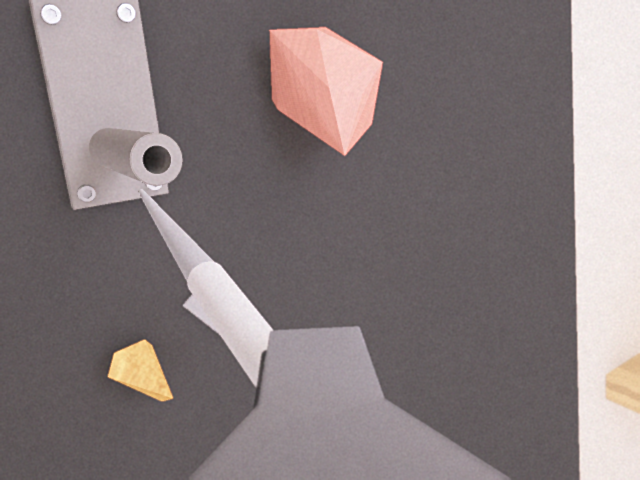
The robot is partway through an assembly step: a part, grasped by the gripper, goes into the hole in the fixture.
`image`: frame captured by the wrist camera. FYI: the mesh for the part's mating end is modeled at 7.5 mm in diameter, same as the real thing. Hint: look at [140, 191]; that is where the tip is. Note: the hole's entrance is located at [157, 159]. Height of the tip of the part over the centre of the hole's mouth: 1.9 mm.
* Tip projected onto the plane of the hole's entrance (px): [139, 190]
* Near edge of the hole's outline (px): [143, 154]
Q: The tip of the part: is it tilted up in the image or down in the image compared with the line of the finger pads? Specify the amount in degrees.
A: Up, 15°
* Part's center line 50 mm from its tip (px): [204, 276]
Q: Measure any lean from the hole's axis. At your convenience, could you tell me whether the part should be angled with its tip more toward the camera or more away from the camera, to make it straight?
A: Away
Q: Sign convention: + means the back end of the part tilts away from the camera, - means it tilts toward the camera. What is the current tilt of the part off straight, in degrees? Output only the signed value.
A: +7
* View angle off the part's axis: 27°
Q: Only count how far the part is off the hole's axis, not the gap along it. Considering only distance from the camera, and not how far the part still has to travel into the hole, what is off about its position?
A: It is too close to the camera
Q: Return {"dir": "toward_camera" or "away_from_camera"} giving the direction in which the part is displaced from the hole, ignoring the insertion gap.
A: {"dir": "toward_camera"}
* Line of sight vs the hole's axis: 16°
